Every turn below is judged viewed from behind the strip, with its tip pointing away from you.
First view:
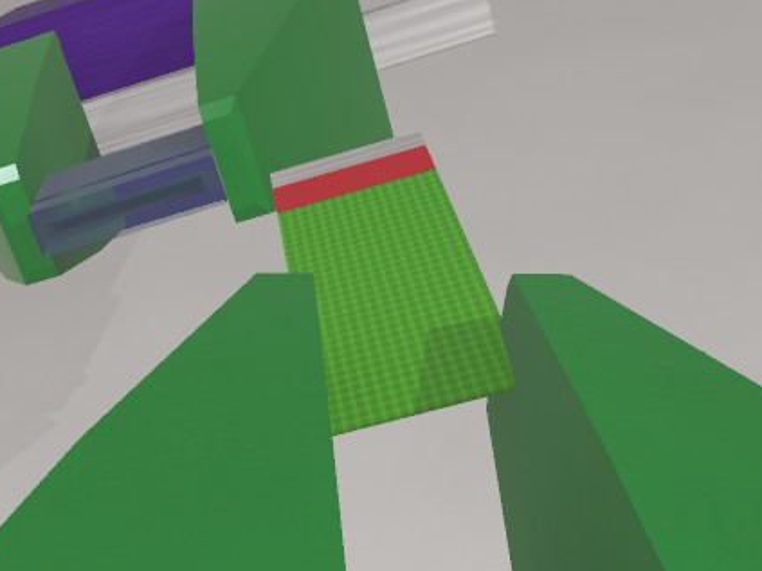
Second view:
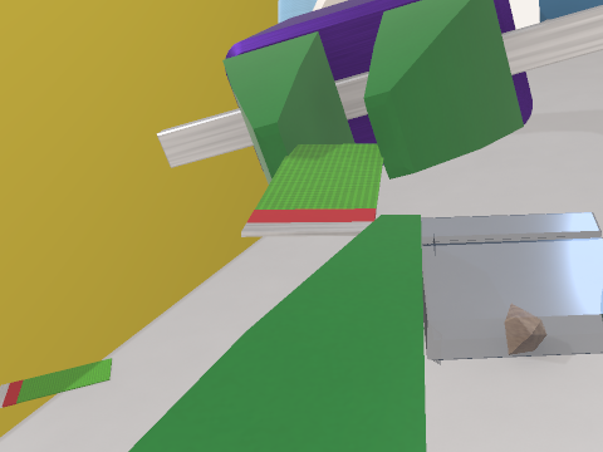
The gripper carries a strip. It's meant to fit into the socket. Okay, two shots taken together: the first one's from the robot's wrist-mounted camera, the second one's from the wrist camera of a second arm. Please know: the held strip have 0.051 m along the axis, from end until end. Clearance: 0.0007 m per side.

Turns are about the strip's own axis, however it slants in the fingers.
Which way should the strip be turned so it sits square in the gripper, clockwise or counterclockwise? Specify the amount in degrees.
clockwise, 16°
